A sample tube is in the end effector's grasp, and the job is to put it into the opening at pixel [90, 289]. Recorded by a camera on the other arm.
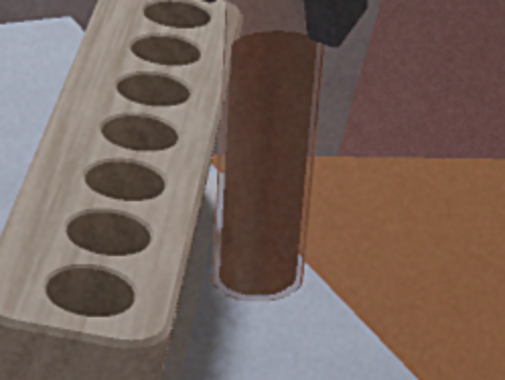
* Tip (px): (257, 283)
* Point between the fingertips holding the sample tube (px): (274, 0)
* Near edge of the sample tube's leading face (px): (254, 302)
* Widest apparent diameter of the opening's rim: 90 px
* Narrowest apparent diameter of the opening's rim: 49 px
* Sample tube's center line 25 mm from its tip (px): (264, 181)
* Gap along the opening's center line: 0.003 m
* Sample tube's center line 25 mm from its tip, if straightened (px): (282, 186)
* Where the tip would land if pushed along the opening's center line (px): (253, 295)
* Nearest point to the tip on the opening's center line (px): (92, 278)
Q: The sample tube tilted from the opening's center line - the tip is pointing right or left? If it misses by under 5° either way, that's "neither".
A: Right
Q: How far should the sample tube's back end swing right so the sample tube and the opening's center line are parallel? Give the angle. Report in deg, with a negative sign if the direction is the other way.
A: +9.1
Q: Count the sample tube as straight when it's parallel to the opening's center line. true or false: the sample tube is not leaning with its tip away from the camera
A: true
